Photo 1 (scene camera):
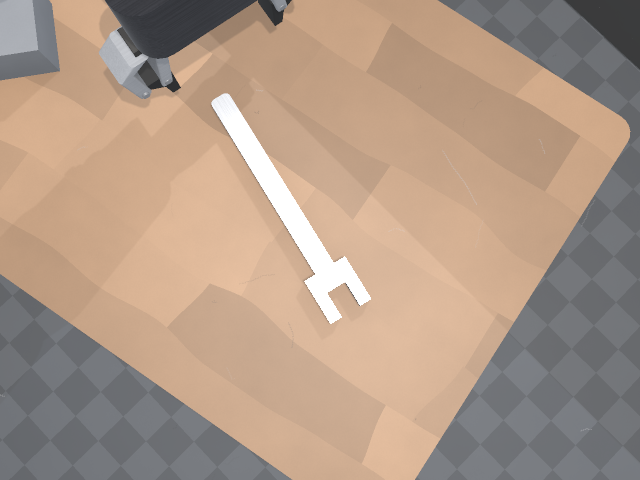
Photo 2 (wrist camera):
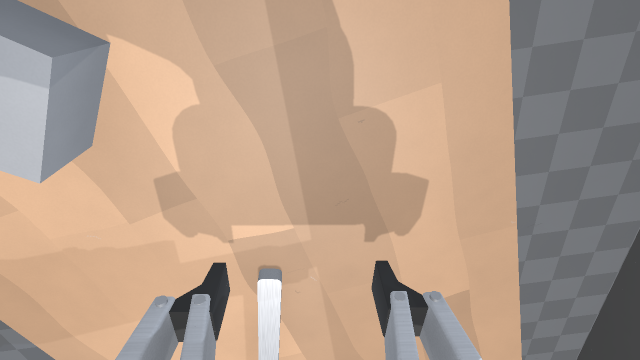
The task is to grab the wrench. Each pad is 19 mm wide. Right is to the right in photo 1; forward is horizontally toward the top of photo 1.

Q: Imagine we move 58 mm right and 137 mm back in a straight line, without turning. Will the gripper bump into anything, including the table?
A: No.
